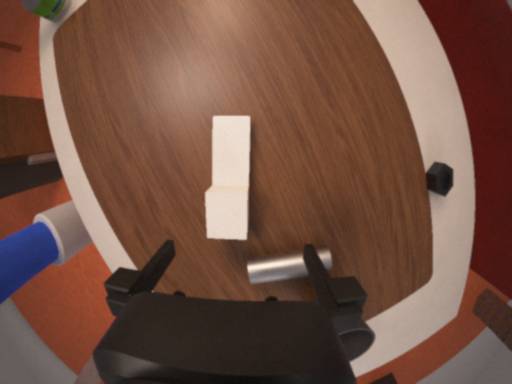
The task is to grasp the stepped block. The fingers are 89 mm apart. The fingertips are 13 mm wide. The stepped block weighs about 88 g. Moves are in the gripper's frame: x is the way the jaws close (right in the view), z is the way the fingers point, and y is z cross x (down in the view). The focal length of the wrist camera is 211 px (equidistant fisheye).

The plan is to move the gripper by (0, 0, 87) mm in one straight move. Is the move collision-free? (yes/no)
no

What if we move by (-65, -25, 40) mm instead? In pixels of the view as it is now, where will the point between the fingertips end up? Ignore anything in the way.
(167, 198)

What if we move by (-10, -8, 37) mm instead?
(229, 220)

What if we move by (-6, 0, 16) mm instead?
(232, 241)

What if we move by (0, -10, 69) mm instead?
(243, 207)

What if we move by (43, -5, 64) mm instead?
(288, 214)

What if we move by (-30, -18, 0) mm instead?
(191, 224)

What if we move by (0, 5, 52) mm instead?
(242, 228)

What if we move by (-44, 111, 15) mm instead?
(198, 333)
